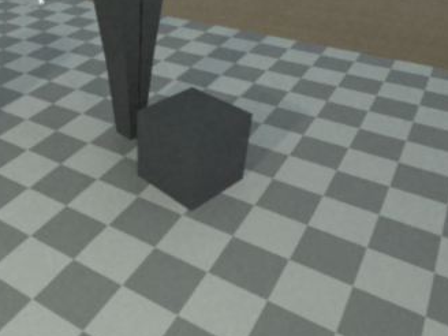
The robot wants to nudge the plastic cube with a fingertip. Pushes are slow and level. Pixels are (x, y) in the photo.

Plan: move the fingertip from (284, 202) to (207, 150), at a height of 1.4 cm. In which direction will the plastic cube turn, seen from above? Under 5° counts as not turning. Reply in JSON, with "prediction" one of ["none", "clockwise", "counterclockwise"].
{"prediction": "counterclockwise"}
